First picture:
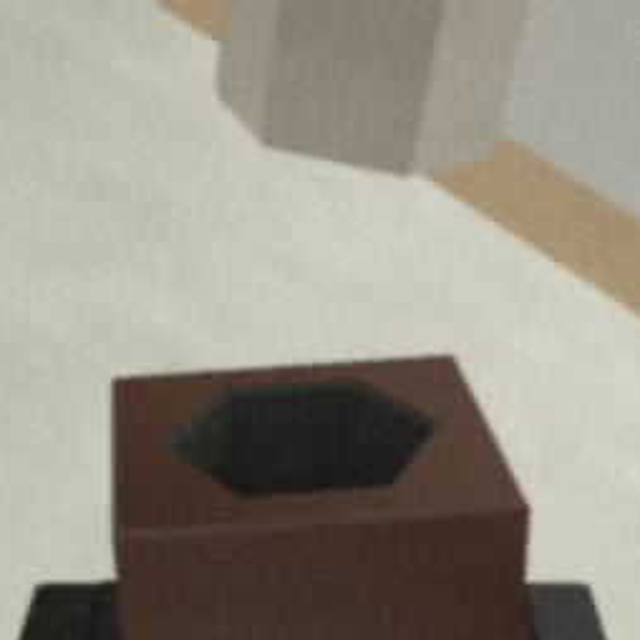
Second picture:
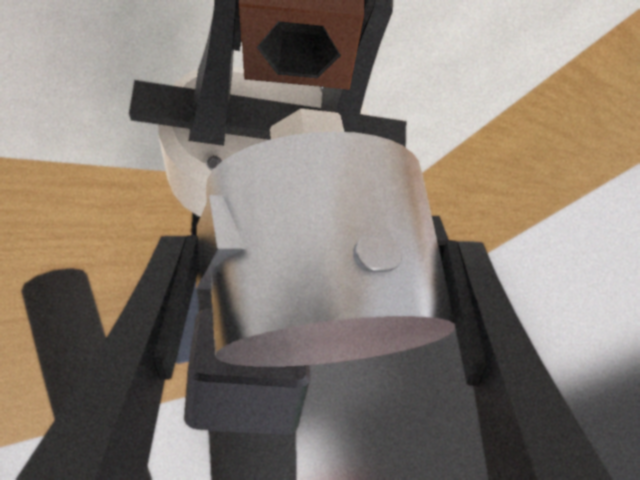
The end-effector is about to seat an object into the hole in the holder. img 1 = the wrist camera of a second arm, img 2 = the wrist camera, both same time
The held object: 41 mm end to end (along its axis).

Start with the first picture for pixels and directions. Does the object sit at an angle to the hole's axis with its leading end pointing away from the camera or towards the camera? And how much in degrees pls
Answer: away, 1°

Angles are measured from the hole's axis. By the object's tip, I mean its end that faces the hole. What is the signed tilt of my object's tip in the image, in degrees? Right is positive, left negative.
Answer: -11°

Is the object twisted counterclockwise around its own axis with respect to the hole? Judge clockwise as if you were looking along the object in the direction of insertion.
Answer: no

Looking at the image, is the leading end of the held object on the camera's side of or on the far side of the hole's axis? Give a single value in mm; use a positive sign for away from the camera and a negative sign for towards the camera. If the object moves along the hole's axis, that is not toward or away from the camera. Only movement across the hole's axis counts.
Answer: -1

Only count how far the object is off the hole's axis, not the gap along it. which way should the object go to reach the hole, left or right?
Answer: left
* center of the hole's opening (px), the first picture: (302, 432)
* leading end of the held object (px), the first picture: (351, 128)
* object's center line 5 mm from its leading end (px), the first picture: (369, 31)
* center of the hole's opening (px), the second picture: (299, 51)
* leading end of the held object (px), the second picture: (308, 130)
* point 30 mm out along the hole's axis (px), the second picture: (288, 179)
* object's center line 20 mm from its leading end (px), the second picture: (321, 225)
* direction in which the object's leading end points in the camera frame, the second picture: [-0.12, -0.92, 0.36]
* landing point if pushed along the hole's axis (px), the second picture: (313, 56)
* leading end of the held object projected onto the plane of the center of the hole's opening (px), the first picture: (353, 436)

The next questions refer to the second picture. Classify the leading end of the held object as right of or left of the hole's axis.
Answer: right

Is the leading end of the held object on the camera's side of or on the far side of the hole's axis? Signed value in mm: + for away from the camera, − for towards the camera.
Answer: 1

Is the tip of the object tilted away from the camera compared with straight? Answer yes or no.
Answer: no
